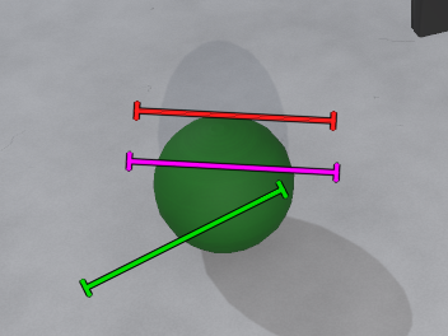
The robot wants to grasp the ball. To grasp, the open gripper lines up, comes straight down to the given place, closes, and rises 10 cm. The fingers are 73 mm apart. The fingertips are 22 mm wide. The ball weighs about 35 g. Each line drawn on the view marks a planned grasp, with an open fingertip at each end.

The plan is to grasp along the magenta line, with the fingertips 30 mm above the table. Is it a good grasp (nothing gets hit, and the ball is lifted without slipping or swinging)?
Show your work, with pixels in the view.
Open fingertips: [129, 161] and [336, 172]
Way in: clear.
The fingers overlap it by 19 mm from their tips.
Width at the pads: 45 mm
Once gripped, the pads press on it about 10° from head-on.
Weight: about 35 g
Center of mass: [224, 183], 2 mm horizontally from the middle of where it's gripped
The pads can hold that.
Answer: Yes
